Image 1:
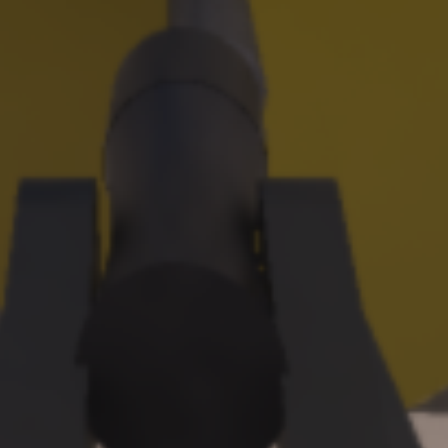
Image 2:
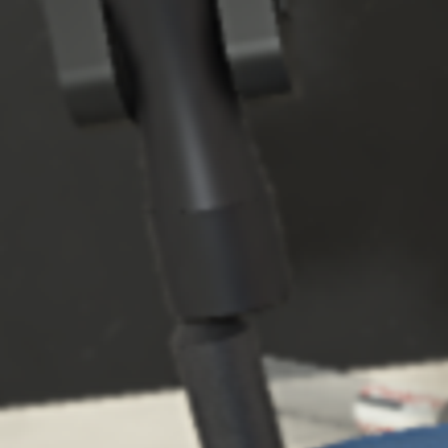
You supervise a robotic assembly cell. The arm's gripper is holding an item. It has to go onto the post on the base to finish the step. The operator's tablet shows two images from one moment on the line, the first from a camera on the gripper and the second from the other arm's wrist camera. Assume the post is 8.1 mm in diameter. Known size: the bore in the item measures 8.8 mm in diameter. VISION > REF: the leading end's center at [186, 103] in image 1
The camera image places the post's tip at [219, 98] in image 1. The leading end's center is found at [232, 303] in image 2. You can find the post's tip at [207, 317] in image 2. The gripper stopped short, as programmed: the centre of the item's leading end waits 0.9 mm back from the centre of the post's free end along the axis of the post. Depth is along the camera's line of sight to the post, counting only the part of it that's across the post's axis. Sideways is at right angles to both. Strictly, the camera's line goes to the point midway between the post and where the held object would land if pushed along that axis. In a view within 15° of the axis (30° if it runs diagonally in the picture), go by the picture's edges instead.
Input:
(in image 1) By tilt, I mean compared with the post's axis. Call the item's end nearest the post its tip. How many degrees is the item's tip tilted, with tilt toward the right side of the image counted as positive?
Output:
1.9°
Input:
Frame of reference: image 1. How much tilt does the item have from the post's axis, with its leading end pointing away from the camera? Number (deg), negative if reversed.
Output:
-0.5
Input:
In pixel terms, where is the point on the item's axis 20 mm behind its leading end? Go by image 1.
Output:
[183, 234]
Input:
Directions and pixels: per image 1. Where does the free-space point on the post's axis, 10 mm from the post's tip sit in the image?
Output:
[225, 154]
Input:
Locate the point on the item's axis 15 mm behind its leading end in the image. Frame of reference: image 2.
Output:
[199, 155]
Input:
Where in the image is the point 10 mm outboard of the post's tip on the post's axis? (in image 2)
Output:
[181, 220]
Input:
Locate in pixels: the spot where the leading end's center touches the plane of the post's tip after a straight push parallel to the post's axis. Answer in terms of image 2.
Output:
[235, 312]
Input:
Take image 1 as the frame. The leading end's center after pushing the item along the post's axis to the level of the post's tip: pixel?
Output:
[185, 99]
